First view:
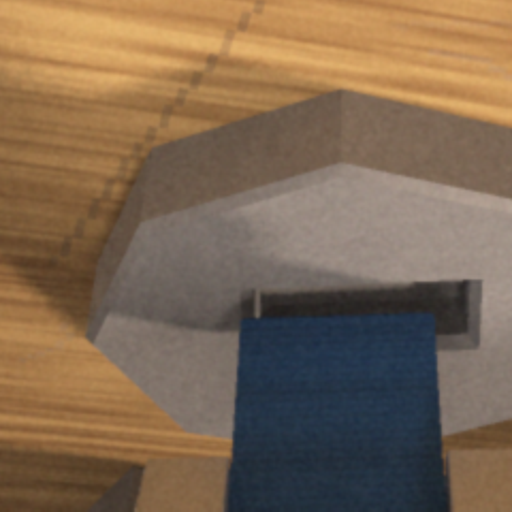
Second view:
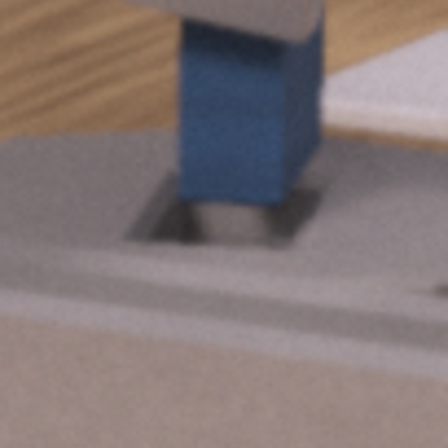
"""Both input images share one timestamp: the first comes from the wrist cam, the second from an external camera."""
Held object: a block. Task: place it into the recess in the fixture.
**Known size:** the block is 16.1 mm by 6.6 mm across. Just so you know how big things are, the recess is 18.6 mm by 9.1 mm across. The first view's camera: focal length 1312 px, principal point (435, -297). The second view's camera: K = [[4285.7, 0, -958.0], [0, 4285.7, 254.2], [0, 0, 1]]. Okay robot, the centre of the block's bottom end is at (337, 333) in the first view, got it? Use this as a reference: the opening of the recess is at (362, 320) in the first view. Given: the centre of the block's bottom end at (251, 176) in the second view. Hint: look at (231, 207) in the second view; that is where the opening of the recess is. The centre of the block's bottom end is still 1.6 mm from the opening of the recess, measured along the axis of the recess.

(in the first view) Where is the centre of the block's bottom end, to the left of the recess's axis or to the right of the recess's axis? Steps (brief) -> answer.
Leading end at (337, 333), recess at (362, 320)
Gap along the axis ≈ 1.6 mm
Pushed straight in, it lands at (337, 315)
Its miss has a component of 25.0 px to the left
Scale that way ≈ 11.62 px/mm
Offset = 25.0 / 11.62 = 2.2 mm
=> left
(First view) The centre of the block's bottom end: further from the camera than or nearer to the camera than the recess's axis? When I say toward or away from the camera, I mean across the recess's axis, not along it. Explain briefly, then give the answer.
The first view: leading end at (337, 333), recess at (362, 320)
The second view: leading end at (251, 176), recess at (231, 207)
Let g be the gap along the axis, d the offset away from the first view's camera, and s the offset to the right in the first view
s ≈ -2.1 mm
In the first view it looks 0.9 mm out along the axis: 0.87 g + 0.5 d = 0.9
In the second view it looks 1.2 mm across the axis (right is positive): -0.99 d - 0.17 s = 1.2
Solving: g = 1.5 mm, d = -0.9 mm
=> nearer
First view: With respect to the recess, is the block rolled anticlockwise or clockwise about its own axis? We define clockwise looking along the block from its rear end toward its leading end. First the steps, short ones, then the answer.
Across its leading end, its midline runs from (247, 336) to (426, 330)
Matched to the recess, that would run from (247, 338) to (426, 328)
So it's rolled about 2° clockwise
=> clockwise
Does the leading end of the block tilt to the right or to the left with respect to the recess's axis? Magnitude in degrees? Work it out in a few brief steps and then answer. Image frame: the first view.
Leading end at (337, 333)
10 mm back along its center line: (337, 455)
If it were straight, that would be at (336, 455)
The difference has a component of 1.1 px to the right
At about 12.73 px/mm, that's 1.1 / 12.73 = 0.1 mm
Its rear end leans asin(0.1 / 10) = 1° that way, so its leading end points to the left
=> left, 1°
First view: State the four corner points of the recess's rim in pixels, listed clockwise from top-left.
(250, 295), (471, 285), (468, 344), (258, 353)
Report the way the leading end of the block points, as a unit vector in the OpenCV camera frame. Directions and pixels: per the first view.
[-0.06, -0.57, 0.82]
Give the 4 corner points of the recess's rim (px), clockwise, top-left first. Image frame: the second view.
(183, 170), (320, 176), (282, 246), (138, 238)
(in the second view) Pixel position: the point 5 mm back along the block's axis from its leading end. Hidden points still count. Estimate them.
(252, 103)
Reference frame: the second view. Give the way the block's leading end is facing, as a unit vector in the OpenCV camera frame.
[0.06, 0.96, 0.26]
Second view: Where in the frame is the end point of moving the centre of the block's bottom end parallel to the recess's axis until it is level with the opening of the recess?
(250, 199)
